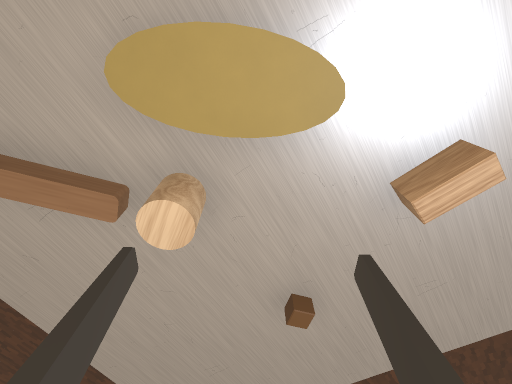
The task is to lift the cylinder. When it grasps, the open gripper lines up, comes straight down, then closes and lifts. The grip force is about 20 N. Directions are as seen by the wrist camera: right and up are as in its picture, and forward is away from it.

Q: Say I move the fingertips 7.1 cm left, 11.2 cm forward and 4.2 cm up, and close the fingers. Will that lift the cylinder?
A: No.

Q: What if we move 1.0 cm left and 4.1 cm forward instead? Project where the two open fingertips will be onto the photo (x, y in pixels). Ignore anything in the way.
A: (149, 240) and (313, 246)

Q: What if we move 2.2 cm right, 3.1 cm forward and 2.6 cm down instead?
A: (202, 292) and (375, 296)

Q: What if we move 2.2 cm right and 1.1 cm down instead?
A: (188, 283) and (406, 289)

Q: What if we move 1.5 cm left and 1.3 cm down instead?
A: (102, 289) and (322, 295)

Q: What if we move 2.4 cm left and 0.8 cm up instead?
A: (81, 239) and (301, 246)

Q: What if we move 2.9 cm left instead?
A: (67, 258) and (288, 264)
